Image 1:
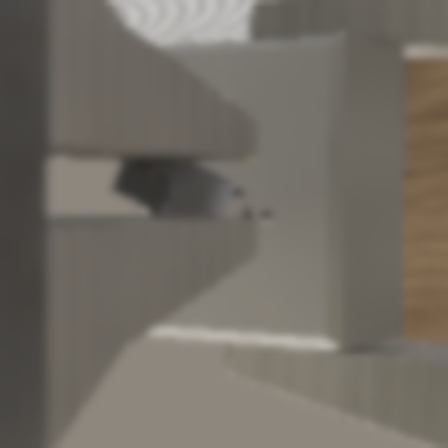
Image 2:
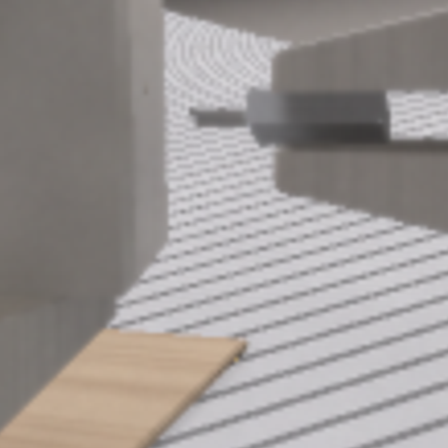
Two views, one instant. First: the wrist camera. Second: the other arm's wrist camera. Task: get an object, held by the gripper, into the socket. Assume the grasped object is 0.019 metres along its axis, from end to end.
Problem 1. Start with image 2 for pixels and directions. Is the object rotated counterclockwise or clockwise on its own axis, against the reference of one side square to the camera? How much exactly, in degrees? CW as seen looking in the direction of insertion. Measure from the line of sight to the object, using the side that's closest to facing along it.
Hard to tell from this view: somewhere between 68° clockwise and 10° clockwise. A closer look or another angle would help.
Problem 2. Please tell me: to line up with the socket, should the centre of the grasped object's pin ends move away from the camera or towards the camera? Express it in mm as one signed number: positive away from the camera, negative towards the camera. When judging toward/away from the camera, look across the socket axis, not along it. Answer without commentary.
-0.3
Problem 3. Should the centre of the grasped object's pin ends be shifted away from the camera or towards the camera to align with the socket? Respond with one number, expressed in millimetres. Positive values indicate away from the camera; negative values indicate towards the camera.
-0.3
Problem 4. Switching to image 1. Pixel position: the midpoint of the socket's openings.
(256, 215)
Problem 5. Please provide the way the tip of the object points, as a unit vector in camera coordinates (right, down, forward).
[0.36, -0.02, 0.93]
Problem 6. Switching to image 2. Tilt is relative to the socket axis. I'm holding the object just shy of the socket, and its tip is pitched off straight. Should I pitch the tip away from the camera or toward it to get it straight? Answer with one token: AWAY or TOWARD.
TOWARD
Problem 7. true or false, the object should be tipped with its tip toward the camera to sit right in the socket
true
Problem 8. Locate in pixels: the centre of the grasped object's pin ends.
(192, 117)
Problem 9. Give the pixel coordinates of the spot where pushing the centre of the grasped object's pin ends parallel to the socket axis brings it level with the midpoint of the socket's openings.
(146, 118)
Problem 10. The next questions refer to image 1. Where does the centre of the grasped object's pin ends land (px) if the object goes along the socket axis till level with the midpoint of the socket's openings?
(254, 187)
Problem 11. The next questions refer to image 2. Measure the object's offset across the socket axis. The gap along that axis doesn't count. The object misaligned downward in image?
Yes
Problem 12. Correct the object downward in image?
No
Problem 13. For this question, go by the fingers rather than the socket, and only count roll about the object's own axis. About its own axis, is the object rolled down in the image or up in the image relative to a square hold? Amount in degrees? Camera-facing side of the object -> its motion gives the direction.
Can't tell exactly from this view: somewhere between 45° up and 4° up. A closer look or another angle would help.
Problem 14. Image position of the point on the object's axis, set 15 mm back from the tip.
(341, 117)
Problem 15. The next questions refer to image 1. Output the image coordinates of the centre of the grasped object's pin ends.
(231, 187)
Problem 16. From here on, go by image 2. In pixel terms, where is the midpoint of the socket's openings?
(145, 88)
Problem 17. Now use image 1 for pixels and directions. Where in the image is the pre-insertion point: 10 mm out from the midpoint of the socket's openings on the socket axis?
(203, 217)
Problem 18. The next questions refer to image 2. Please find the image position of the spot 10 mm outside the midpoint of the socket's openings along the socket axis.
(244, 86)
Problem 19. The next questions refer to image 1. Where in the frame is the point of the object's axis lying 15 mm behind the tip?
(165, 186)
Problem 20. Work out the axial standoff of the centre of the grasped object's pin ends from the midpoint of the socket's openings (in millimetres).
4.7 mm
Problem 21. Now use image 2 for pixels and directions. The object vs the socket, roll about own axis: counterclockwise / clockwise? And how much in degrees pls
Unclear from this view: somewhere between 39° clockwise and 2° counterclockwise. A closer look or another angle would help.
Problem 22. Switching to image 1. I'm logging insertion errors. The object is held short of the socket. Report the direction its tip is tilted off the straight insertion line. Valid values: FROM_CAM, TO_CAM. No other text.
FROM_CAM
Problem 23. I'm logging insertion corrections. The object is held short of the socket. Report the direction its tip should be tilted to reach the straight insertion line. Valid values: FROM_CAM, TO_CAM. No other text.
TO_CAM
